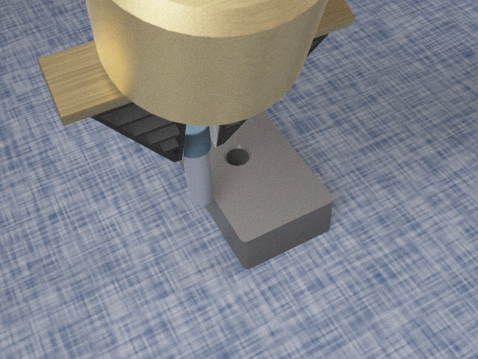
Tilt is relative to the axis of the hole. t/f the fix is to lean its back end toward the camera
true
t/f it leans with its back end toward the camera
false
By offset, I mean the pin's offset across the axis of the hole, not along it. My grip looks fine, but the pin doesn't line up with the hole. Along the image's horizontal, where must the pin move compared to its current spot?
To the right of it.
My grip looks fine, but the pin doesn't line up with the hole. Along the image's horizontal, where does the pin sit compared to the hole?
To the left of it.
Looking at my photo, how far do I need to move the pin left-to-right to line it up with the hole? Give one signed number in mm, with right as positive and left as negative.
+22.8 mm
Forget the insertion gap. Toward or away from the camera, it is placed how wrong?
Too much toward the camera
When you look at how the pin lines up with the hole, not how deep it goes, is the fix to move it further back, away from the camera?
Yes
